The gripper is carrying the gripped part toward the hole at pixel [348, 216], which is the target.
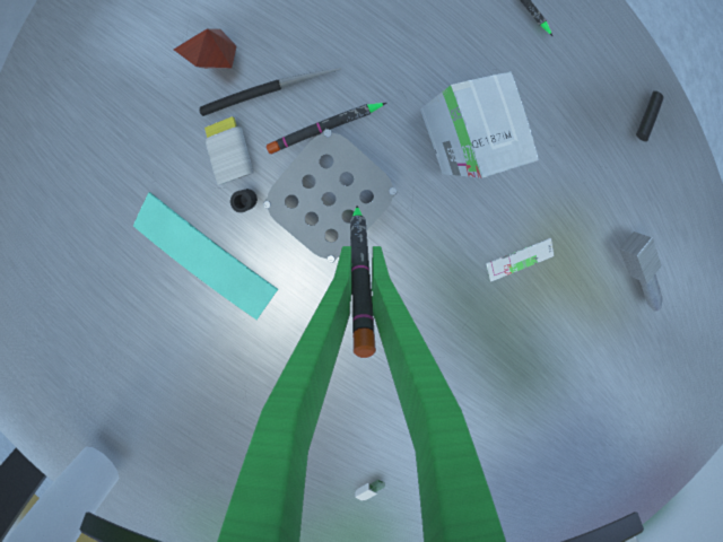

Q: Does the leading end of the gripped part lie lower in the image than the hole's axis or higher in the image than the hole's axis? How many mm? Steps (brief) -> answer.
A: Leading end at (357, 206), hole at (348, 216)
Gap along the axis ≈ 38.9 mm
Pushed straight in, it lands at (356, 199)
Its miss has a component of 16.7 px up in the image
Scale that way ≈ 1.45 px/mm
Offset = 16.7 / 1.45 = 11.5 mm
So: higher, 11.5 mm

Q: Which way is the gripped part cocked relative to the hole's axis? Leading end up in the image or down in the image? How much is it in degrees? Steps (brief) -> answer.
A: Leading end at (357, 206)
50 mm back along its center line: (360, 269)
If it were straight, that would be at (359, 219)
The difference has a component of 52.9 px down in the image
At about 2.24 px/mm, that's 52.9 / 2.24 = 23.6 mm
Its back end leans asin(23.6 / 50) = 28° that way, so its leading end points up in the image
So: up, 28°
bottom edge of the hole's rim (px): (348, 223)
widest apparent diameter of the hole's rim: 14 px
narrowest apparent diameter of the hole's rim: 14 px
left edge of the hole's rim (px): (341, 216)
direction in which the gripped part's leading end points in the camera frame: [-0.04, -0.71, 0.70]
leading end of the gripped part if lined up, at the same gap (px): (348, 226)
